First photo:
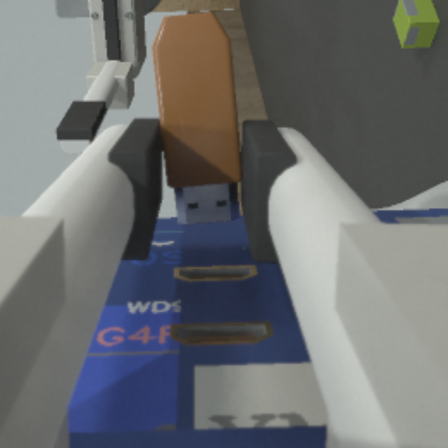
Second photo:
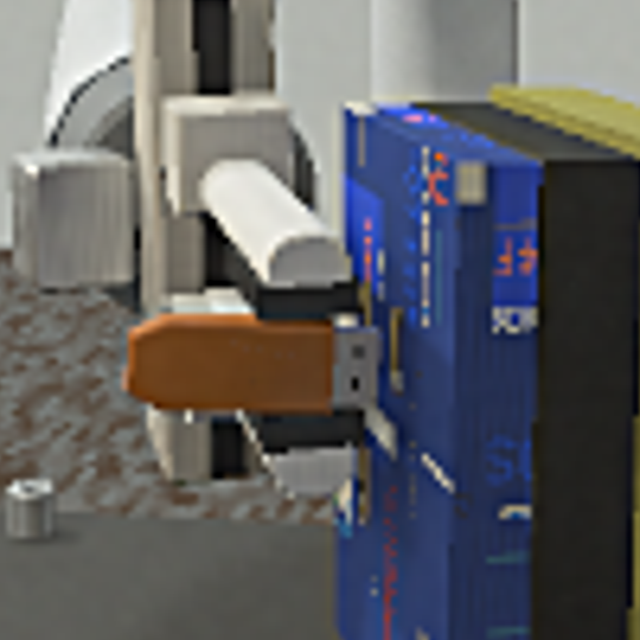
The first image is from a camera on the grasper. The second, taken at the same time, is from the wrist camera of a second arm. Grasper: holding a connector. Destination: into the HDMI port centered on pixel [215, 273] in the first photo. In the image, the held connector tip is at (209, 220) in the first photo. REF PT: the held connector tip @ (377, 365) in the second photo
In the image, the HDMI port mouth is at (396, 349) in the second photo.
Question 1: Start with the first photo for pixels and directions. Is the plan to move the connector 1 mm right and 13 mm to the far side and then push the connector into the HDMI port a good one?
Not yet. That move goes the wrong way. Swing the connector's rear end 3.7° right, pivoting on its leading end. Shift the connector 1 mm right and 13 mm to the near side. Then push it straight in.
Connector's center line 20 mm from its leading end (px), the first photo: (200, 132)
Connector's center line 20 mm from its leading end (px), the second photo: (269, 363)
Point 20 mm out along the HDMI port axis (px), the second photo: (293, 354)
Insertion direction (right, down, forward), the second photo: [0.96, 0.00, 0.27]
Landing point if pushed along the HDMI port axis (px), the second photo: (414, 363)
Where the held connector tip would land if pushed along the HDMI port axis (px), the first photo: (210, 250)
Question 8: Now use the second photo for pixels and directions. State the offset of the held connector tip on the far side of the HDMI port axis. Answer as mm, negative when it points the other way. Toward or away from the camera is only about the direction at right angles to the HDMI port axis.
-13
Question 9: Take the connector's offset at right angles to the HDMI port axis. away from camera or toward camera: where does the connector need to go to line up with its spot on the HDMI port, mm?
away from camera, 13 mm
